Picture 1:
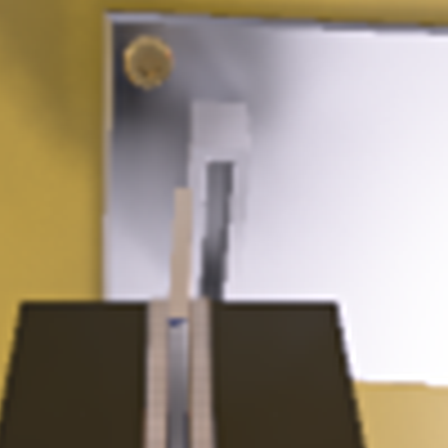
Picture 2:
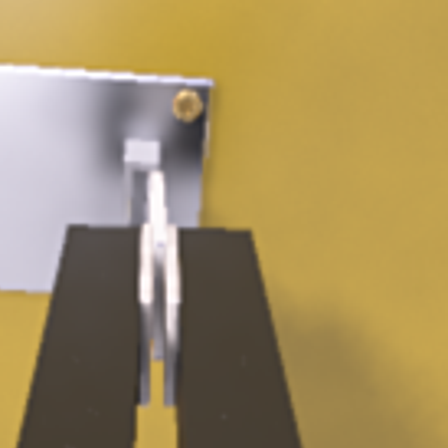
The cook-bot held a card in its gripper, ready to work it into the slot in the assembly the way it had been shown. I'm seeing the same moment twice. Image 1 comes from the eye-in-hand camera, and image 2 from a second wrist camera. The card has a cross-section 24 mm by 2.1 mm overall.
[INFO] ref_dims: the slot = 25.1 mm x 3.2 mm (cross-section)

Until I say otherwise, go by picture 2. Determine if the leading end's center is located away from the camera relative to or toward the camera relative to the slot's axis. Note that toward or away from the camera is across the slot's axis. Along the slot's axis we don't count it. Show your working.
Picture 2: leading end at [155, 224], slot at [137, 226]
Picture 1: leading end at [184, 275], slot at [214, 253]
Let g be the gap along the axis, d the offset away from picture 2's camera, and s the offset to the right in picture 2
s ≈ 3.9 mm
In picture 2 it looks -0.5 mm out along the axis: 0.4 g + 0.91 d - 0.02 s = -0.5
In picture 1 it looks 2.5 mm out along the axis: 0.49 g - 0.87 d - 0.06 s = 2.5
Solving: g = 2.7 mm, d = -1.6 mm
Answer: toward
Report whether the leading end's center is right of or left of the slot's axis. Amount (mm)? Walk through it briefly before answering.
Leading end at [155, 224], slot at [137, 226]
Gap along the axis ≈ 2.6 mm
Pushed straight in, it lands at [155, 219]
Its miss has a component of 18.1 px right
Scale that way ≈ 4.68 px/mm
Offset = 18.1 / 4.68 = 3.9 mm
Answer: 3.9 mm right
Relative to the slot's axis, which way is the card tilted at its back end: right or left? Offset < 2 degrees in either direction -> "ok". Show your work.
Leading end at [155, 224]
30 mm back along its center line: [158, 298]
If it were straight, that would be at [154, 292]
The difference has a component of 4.1 px right
At about 5.53 px/mm, that's 4.1 / 5.53 = 0.7 mm
Its back end leans asin(0.7 / 30) = 1° that way, so its leading end points left
Answer: ok
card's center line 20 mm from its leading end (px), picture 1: [180, 359]
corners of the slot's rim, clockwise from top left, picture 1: [207, 162], [234, 163], [221, 337], [196, 336]
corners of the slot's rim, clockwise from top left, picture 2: [133, 170], [148, 171], [141, 279], [126, 278]
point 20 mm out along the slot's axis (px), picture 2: [134, 268]
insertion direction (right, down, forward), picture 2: [0.00, -0.38, 0.92]
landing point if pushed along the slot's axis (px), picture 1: [183, 264]
